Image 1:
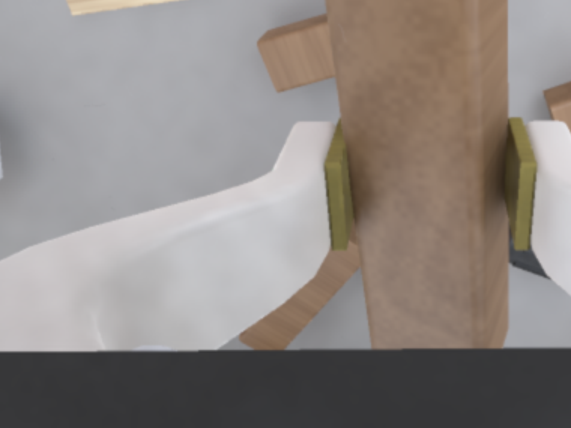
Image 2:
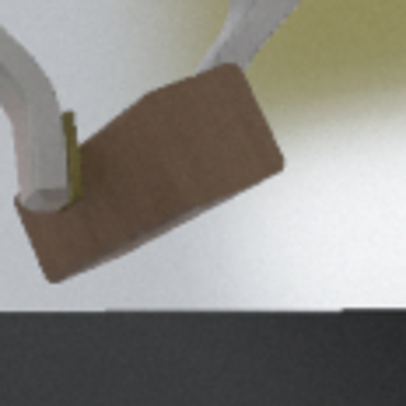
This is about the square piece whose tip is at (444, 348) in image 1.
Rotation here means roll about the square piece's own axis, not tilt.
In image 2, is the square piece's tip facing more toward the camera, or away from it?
Toward

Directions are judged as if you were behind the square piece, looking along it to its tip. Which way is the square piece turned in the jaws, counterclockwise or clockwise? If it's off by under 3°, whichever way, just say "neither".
Clockwise

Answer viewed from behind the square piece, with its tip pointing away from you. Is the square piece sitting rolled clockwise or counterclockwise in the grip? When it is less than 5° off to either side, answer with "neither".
Clockwise

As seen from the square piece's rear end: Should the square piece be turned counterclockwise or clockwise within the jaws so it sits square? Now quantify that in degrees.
18° counterclockwise

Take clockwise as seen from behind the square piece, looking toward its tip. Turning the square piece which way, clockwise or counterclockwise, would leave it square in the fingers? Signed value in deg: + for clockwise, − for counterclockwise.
-18
